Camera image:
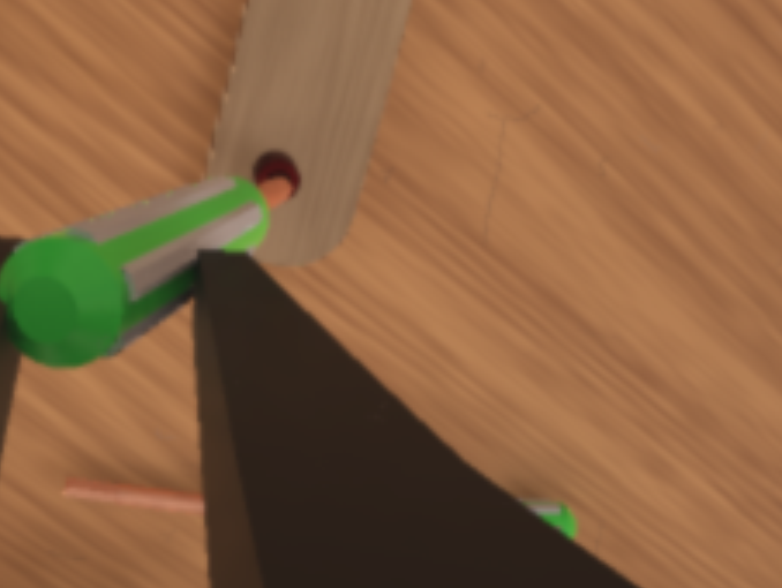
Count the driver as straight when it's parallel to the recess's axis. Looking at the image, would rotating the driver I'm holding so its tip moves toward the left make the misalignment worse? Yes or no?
No
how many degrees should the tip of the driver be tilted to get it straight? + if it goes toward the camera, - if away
+17°
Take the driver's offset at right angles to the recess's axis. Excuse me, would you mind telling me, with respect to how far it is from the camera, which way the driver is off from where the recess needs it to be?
Too near the camera
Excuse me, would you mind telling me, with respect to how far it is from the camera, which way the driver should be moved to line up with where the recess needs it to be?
Farther from the camera
